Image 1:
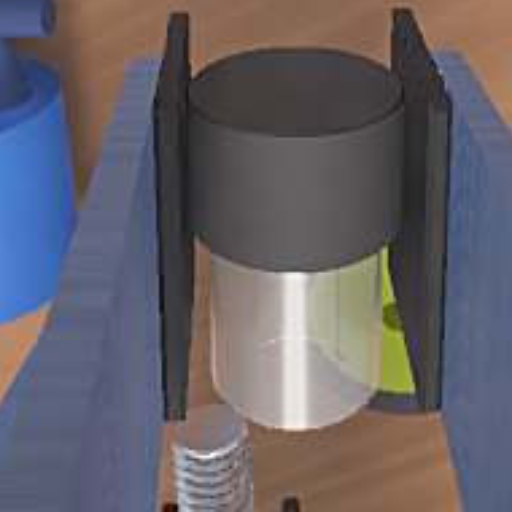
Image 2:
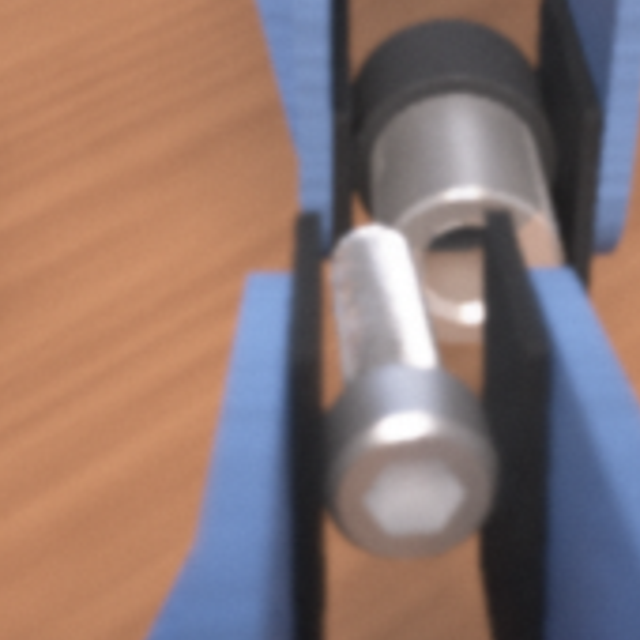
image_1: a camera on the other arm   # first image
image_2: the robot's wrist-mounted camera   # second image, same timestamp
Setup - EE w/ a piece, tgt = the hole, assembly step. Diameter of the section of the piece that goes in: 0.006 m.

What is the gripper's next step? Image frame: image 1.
Swing the piece's rear end 4° to the left and 4° away from the viewer, pivoting on its tip. Shift the piece 6.7 mm to the right and 2.6 mm away from the viewer. Then guide it straight in.
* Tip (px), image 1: (209, 427)
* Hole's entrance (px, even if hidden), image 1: (295, 372)
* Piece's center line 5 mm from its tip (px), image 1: (214, 486)
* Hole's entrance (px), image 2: (469, 272)
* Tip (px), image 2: (373, 263)
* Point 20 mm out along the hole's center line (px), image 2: (500, 478)
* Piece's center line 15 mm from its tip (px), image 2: (397, 400)
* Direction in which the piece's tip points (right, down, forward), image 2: [-0.12, -0.36, 0.93]
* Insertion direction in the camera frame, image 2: [-0.05, -0.42, 0.90]
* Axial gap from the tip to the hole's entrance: 2.4 mm
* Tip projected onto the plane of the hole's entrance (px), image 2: (372, 242)
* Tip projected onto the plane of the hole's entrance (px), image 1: (208, 398)

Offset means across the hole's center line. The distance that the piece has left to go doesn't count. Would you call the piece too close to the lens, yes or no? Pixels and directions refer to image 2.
Yes

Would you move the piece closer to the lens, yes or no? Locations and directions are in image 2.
No
